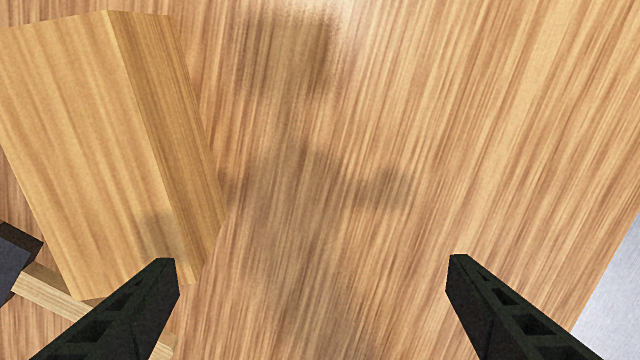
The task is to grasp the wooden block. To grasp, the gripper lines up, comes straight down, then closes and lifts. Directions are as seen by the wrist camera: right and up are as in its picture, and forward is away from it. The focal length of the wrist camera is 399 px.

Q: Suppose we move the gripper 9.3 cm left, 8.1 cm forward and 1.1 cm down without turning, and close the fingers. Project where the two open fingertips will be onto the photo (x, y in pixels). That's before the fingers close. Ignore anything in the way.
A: [53, 259] and [219, 257]

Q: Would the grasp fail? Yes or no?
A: No
